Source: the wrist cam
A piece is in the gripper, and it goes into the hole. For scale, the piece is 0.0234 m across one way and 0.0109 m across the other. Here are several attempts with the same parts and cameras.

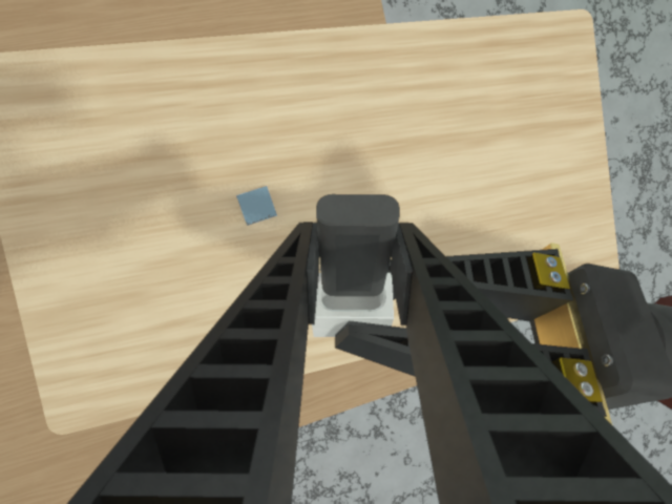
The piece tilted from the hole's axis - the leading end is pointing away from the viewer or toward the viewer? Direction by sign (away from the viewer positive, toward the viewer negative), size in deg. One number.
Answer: 0

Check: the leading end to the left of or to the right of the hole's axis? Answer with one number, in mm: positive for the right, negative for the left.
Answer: 0.0

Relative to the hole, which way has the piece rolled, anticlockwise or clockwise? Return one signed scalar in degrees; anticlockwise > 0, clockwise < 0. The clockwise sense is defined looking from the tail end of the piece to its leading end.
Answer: 0
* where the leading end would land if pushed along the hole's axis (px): [352, 294]

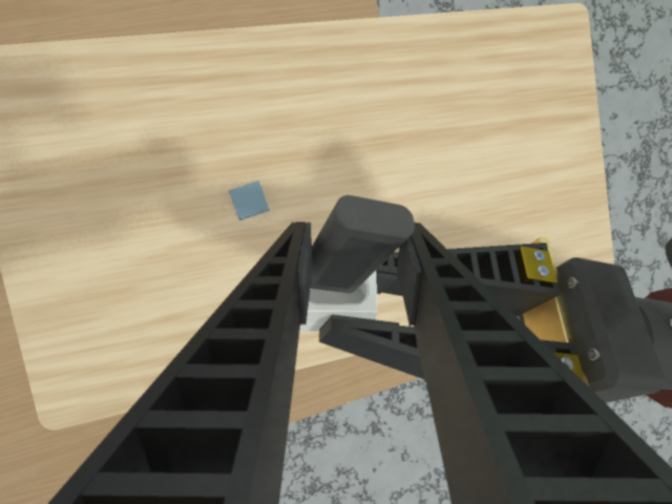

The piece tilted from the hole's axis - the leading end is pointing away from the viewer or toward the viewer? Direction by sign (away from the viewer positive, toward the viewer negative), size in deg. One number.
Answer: 4

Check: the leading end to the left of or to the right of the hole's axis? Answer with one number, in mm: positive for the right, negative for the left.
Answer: -2.6

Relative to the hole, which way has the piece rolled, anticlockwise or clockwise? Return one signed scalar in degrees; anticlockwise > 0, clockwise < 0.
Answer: 0
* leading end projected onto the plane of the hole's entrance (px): [328, 287]

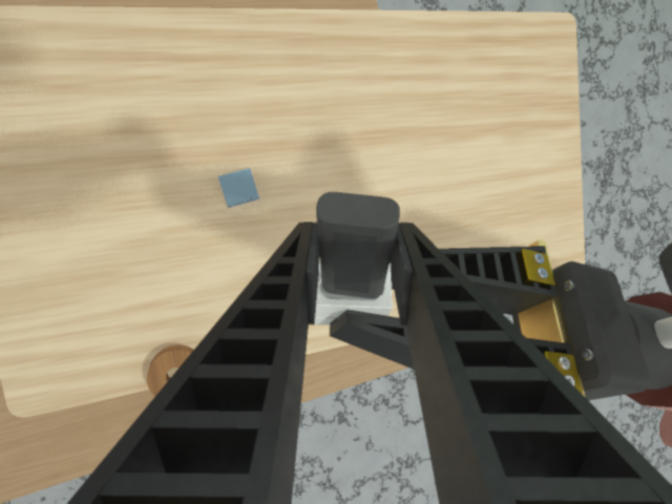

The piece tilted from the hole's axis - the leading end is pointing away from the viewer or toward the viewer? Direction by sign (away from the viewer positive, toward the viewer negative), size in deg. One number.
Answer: 0

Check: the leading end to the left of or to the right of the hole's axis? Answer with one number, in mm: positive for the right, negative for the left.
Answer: 0.8

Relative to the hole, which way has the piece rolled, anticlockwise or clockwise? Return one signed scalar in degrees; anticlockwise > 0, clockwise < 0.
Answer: -7
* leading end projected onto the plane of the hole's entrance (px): [350, 290]
